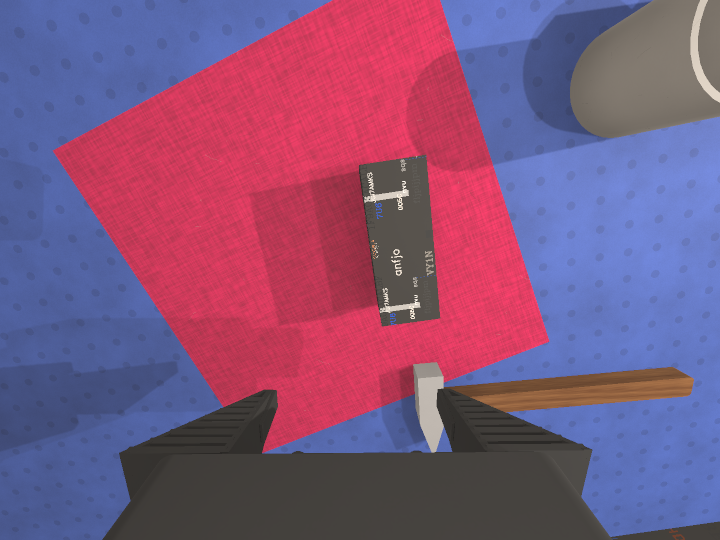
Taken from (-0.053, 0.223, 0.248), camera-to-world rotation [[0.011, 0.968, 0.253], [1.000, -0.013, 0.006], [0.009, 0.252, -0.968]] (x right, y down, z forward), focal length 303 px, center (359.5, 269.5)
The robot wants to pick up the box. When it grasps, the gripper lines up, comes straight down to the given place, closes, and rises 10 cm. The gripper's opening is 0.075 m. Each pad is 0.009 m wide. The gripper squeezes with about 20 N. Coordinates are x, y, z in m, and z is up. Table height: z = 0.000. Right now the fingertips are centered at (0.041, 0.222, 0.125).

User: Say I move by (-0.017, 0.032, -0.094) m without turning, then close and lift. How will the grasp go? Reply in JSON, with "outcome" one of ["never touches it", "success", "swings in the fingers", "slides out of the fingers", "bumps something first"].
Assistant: {"outcome": "success"}

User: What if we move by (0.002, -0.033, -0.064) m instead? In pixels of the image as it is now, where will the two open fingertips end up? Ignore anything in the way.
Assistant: (252, 338) and (363, 338)

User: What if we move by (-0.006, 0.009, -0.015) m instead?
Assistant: (300, 368) and (446, 368)

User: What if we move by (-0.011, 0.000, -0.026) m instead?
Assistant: (288, 349) and (425, 348)

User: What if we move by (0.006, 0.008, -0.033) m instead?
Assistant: (307, 368) and (436, 368)

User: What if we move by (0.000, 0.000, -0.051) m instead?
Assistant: (298, 344) and (416, 344)

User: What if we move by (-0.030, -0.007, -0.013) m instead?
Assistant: (265, 327) and (419, 326)

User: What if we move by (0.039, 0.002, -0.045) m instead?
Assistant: (302, 403) and (418, 402)
